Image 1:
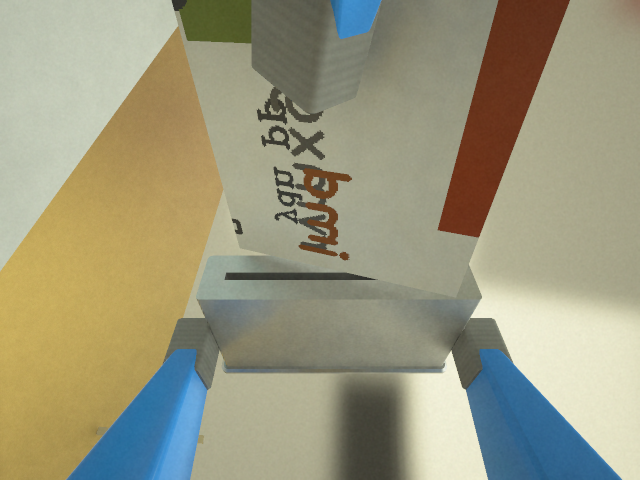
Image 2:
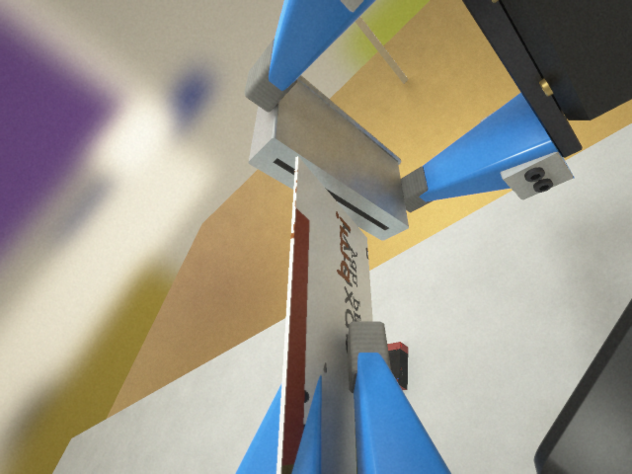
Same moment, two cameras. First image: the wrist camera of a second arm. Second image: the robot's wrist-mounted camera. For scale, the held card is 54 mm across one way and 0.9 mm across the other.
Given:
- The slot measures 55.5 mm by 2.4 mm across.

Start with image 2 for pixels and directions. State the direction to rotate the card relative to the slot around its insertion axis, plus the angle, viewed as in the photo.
counterclockwise, 19°
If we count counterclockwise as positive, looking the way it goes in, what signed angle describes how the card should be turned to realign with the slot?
19°
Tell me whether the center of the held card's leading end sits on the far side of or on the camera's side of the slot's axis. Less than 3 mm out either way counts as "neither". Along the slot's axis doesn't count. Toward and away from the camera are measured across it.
neither
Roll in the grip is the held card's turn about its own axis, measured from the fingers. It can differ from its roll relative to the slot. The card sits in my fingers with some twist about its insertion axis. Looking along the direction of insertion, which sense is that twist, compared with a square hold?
Counterclockwise
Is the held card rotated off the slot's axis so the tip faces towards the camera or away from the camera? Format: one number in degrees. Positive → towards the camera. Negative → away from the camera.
3
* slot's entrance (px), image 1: (338, 276)
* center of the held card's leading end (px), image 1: (338, 269)
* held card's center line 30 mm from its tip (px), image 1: (339, 158)
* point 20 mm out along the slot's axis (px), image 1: (341, 214)
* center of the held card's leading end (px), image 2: (337, 204)
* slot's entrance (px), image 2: (338, 199)
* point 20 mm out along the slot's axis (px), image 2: (340, 247)
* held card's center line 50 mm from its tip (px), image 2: (340, 352)
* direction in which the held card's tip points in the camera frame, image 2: [0.02, -0.87, 0.49]
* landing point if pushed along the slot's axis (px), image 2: (337, 199)
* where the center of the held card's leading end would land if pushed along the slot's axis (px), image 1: (338, 275)
